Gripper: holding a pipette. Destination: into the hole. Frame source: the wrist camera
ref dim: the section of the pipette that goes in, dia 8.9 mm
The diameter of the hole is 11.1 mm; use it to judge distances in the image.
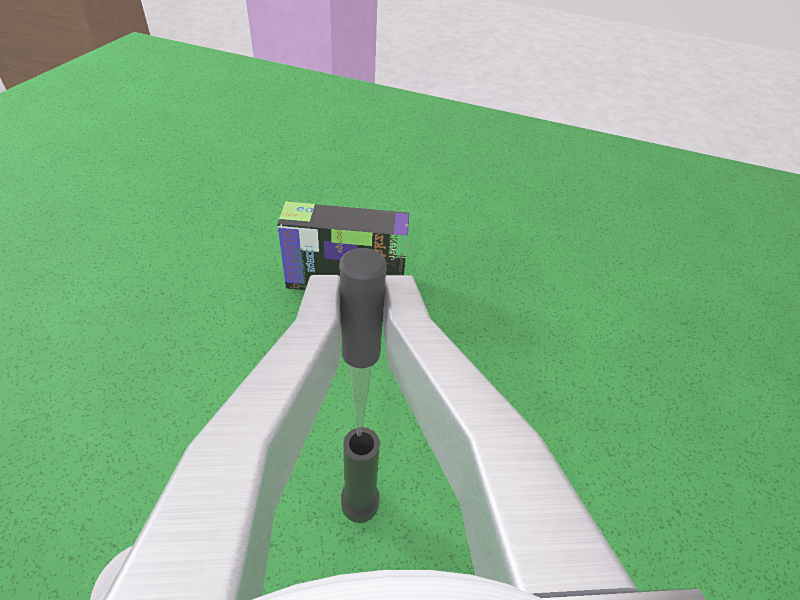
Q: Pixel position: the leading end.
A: (359, 434)

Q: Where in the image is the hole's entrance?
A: (361, 443)

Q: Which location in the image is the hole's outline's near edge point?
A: (361, 455)

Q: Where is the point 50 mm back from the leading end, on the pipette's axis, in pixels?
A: (360, 362)

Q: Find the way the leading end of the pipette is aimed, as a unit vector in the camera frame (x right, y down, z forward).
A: [-0.07, 0.69, 0.72]

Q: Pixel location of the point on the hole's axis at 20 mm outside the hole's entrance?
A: (362, 419)

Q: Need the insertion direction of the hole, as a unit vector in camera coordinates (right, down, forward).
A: [-0.07, 0.69, 0.72]

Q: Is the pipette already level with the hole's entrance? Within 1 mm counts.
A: no

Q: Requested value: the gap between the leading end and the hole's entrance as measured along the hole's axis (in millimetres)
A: 8 mm

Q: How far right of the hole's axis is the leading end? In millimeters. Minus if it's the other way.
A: -1

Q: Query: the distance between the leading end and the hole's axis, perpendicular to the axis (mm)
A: 1 mm
